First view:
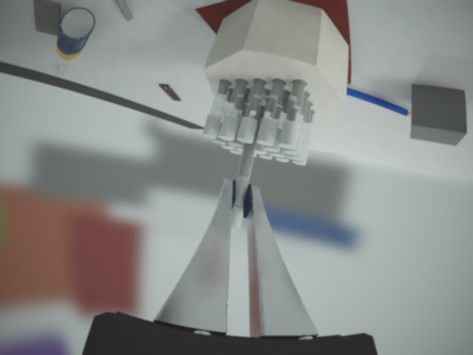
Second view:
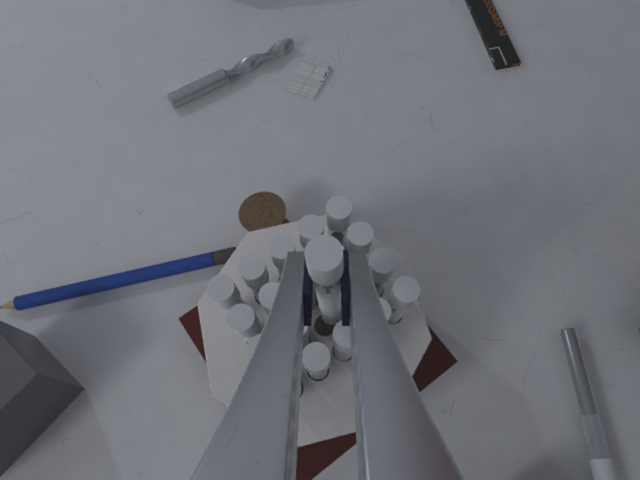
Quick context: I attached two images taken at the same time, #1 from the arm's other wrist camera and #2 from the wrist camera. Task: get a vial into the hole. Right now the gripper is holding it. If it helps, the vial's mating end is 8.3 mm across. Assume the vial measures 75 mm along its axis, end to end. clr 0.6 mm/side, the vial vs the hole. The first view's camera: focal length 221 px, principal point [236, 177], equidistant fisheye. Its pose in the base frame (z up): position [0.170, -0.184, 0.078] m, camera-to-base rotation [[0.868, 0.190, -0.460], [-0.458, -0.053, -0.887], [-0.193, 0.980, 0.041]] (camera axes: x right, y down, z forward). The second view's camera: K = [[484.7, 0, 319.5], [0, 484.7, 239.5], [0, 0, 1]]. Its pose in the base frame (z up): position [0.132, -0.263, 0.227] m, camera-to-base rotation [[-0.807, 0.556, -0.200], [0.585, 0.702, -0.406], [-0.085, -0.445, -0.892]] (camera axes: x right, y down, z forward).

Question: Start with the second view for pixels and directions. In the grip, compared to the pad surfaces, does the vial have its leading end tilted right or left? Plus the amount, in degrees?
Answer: Right, 2°
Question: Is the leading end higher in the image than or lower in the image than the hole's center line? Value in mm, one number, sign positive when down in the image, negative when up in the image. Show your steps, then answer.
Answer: Leading end at [331, 314], hole at [324, 325]
Gap along the axis ≈ 20.4 mm
Pushed straight in, it lands at [331, 324]
Its miss has a component of 0.8 px up in the image
Scale that way ≈ 2.26 px/mm
Offset = 0.8 / 2.26 = 0.4 mm
Answer: -0.4
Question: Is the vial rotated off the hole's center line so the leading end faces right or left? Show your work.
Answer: Leading end at [331, 314]
50 mm back along its center line: [327, 280]
If it were straight, that would be at [332, 279]
The difference has a component of 5.8 px left
At about 3.28 px/mm, that's 5.8 / 3.28 = 1.8 mm
Its rear end leans asin(1.8 / 50) = 2° that way, so its leading end points right
Answer: Right
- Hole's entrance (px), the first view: [266, 92]
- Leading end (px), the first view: [256, 116]
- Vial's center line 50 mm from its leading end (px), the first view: [240, 188]
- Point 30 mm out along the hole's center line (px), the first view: [256, 130]
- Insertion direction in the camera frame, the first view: [0.25, -0.97, 0.07]
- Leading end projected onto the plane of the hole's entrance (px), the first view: [262, 91]
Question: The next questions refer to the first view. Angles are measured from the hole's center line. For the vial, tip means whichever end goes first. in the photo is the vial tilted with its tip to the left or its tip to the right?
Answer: left
